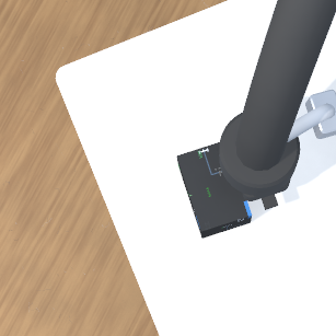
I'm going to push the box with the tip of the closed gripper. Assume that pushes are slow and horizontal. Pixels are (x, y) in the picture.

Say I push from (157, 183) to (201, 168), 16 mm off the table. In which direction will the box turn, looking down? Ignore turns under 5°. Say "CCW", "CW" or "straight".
CW
